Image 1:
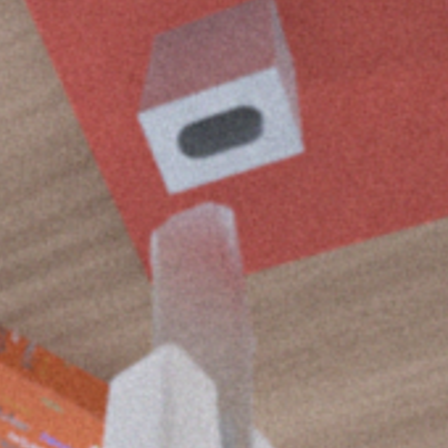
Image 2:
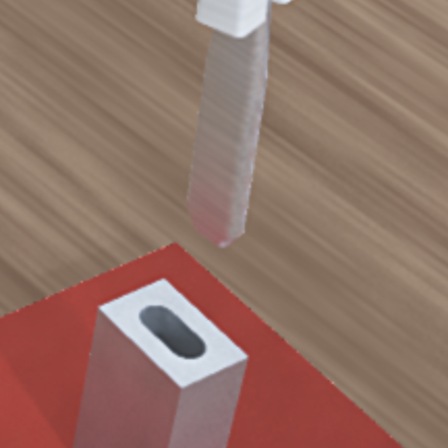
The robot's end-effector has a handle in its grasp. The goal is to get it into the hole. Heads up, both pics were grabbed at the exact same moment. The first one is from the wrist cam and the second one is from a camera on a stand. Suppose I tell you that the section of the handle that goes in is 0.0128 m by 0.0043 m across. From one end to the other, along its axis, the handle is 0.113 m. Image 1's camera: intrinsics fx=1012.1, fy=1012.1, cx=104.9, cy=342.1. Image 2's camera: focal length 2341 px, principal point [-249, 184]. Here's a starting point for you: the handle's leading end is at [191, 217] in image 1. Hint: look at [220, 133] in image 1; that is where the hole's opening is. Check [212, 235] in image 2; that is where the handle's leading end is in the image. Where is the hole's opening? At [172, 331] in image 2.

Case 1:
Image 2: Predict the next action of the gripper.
Tilt the handle's back end 3.2° to the right and 3.5° toward the viewer, pivoting on its leading end. Roll it 2.1° clockwise, as seen from its back end. Shift the handle 3.3 mm to the left and 2.6 mm away from the viewer. Then slide it straight in.
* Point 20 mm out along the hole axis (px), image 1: [218, 184]
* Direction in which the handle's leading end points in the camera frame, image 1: [0.03, -0.56, 0.83]
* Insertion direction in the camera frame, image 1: [0.11, -0.57, 0.81]
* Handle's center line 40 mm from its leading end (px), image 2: [239, 49]
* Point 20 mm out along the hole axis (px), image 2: [189, 253]
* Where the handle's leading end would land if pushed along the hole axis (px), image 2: [188, 344]
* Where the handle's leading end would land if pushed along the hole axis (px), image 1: [198, 142]
